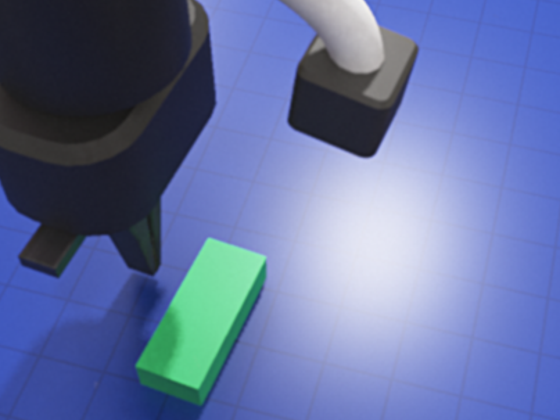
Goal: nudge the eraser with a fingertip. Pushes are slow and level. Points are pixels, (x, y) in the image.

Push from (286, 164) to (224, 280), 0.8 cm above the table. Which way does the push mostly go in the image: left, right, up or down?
down

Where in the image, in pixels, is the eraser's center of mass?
(205, 318)

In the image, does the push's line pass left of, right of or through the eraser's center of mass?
Through it

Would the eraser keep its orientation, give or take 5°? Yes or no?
Yes
